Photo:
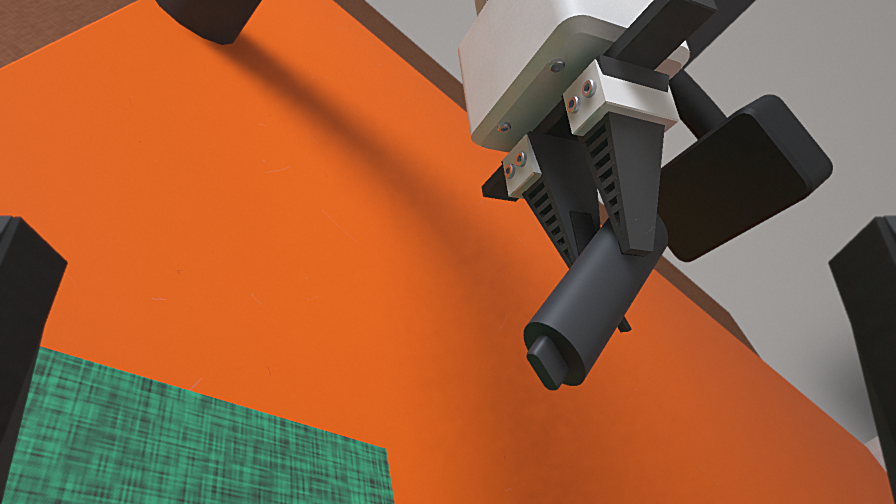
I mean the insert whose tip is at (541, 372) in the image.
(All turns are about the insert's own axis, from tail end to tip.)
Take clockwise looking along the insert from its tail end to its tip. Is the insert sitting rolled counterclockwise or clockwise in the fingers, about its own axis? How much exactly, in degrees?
counterclockwise, 19.9°
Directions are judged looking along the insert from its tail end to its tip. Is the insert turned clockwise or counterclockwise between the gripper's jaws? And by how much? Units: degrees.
counterclockwise, 19.9°
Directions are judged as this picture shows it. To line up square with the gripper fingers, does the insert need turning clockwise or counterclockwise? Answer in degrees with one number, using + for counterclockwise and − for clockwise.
19.9
